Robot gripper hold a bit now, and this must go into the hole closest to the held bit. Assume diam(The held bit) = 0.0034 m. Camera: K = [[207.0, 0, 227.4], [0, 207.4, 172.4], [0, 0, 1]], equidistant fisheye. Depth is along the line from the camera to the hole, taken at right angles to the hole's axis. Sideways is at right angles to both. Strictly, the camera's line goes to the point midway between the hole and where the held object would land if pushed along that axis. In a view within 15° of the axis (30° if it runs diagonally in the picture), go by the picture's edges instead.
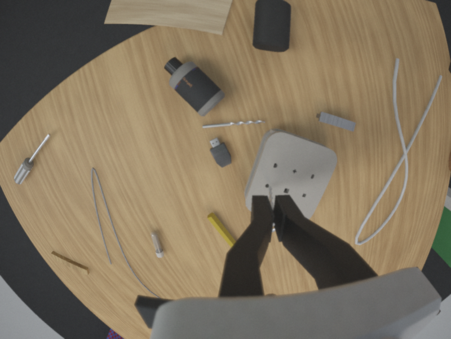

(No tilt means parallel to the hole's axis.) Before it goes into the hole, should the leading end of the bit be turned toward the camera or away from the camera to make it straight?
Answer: toward

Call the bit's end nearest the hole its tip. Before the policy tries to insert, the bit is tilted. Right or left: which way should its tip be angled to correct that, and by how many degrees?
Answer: Left, 8 degrees

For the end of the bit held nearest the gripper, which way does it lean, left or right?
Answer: left

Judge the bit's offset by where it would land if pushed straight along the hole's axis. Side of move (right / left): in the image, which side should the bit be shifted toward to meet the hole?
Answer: Left

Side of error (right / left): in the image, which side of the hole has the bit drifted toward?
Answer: Right
